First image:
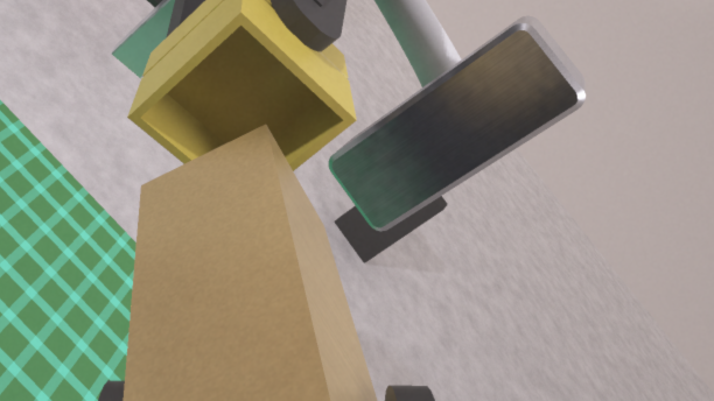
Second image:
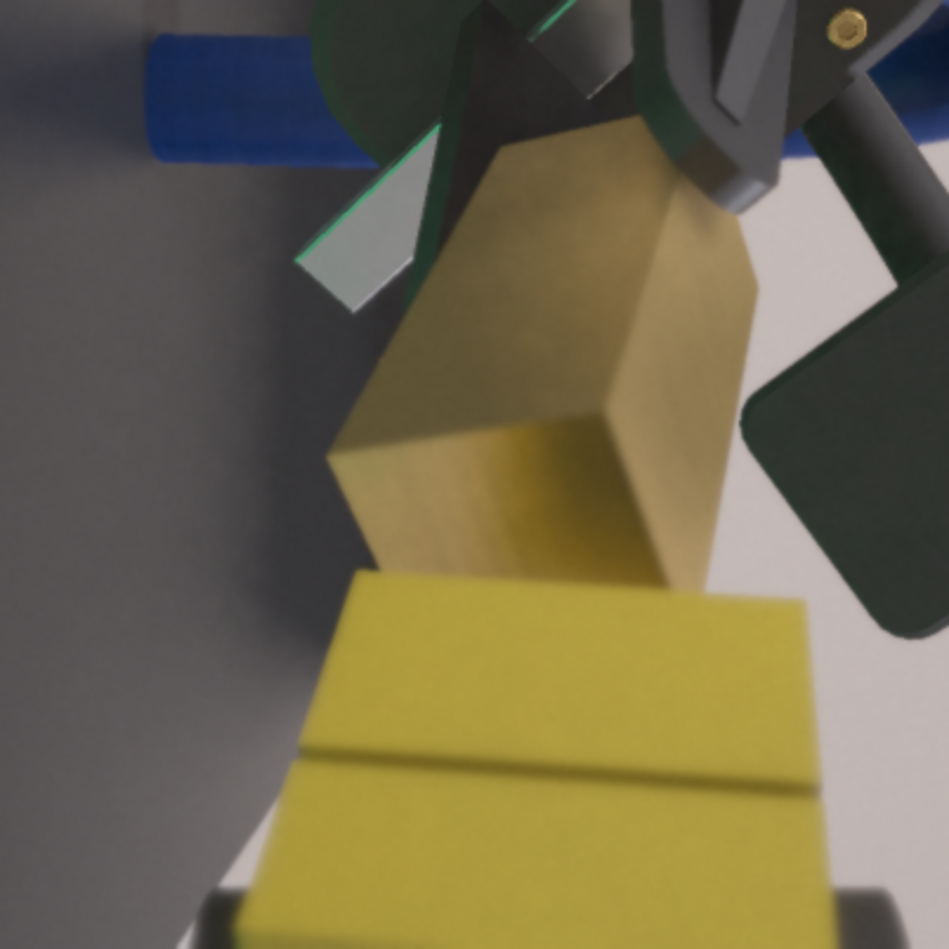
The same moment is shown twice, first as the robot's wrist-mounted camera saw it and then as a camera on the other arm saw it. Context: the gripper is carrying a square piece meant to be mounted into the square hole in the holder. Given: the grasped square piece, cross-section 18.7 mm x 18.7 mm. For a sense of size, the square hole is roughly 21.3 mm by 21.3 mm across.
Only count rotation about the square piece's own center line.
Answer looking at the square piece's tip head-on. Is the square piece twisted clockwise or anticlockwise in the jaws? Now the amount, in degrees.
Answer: 26.8 degrees clockwise

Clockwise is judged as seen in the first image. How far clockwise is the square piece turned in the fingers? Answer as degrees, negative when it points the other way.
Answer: -26.8

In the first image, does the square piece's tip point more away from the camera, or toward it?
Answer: away
